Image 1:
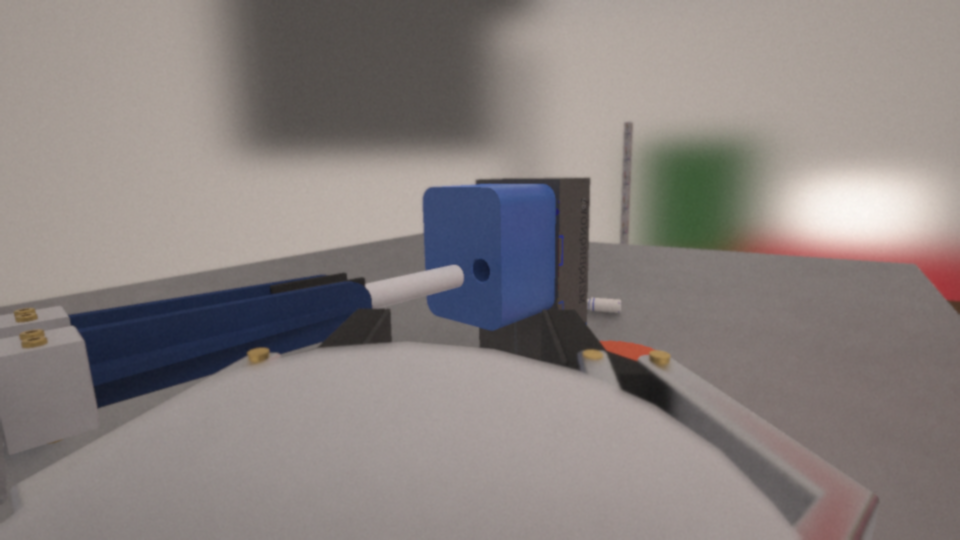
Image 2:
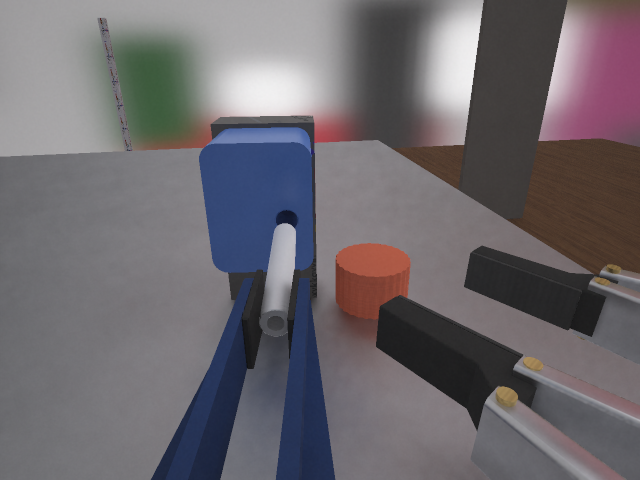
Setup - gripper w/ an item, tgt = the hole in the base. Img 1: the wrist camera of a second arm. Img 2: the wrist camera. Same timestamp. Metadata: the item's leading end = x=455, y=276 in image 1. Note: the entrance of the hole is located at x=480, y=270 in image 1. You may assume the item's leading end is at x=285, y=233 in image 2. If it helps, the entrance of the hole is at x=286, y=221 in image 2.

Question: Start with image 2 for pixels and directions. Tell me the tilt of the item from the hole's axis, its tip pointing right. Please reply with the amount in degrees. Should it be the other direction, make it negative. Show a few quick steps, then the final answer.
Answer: Tip at x=285, y=233
50 mm back along its center line: x=279, y=285
If it were straight, that would be at x=279, y=285
The difference has a component of 0.1 px right
At about 2.62 px/mm, that's 0.1 / 2.62 = 0.0 mm
Its back end leans asin(0.0 / 50) = 0° that way
=> 0
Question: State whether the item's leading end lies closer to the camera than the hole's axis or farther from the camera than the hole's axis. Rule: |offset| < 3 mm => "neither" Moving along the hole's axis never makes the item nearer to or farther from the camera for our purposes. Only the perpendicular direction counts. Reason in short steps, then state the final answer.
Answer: Image 2: tip at x=285, y=233, hole at x=286, y=221
Image 1: tip at x=455, y=276, hole at x=480, y=270
Let g be the gap along the axis, d the offset away from image 2's camera, and s the offset to the right in image 2
s ≈ -0.2 mm
In image 2 it looks 6.3 mm out along the axis: 0.37 g + 0.93 d = 6.3
In image 1 it looks 12.2 mm out along the axis: 0.69 g + 0.3 d - 0.65 s = 12.2
Solving: g = 17.6 mm, d = -0.2 mm
=> neither
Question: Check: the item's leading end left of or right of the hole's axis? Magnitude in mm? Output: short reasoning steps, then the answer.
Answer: Tip at x=285, y=233, hole at x=286, y=221
Gap along the axis ≈ 17.5 mm
Pushed straight in, it lands at x=286, y=220
Its miss has a component of 0.4 px left
Scale that way ≈ 1.88 px/mm
Offset = 0.4 / 1.88 = 0.2 mm
=> 0.2 mm left
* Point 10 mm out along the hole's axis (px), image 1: x=466, y=273
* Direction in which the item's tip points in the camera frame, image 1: [0.67, -0.16, 0.72]
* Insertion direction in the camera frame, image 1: [0.67, -0.16, 0.72]
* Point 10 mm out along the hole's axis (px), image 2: x=286, y=228
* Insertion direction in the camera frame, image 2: [-0.04, -0.41, 0.91]
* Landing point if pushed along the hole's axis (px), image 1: x=480, y=270
